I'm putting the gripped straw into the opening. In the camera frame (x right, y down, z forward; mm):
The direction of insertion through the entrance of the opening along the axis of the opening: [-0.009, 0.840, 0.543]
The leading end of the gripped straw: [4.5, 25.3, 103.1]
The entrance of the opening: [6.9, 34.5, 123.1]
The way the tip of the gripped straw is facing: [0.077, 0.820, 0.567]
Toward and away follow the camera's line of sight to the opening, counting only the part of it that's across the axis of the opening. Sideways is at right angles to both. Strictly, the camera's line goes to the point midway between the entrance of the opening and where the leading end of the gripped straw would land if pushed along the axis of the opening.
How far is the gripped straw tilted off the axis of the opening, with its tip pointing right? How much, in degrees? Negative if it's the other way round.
+5

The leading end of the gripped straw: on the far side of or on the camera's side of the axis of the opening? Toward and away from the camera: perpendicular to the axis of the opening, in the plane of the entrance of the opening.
camera's side

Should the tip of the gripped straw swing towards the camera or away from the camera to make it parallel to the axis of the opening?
towards

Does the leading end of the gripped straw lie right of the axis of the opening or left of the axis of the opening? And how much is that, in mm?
left, 2 mm
